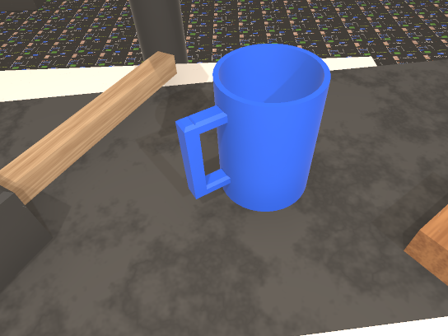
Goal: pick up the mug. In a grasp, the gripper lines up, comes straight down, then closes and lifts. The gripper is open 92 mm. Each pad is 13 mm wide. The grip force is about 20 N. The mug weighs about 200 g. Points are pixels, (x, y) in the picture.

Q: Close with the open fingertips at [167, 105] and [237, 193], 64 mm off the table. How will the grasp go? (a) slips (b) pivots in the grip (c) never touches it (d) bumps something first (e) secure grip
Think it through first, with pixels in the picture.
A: Way in: clear.
The fingers overlap it by 18 mm from their tips.
Width at the pads: 11 mm
Once gripped, the pads press on it head-on.
Weight: about 200 g
Center of mass: [258, 141], 47 mm horizontally from the middle of where it's gripped
The pads can hold that.
Answer: e
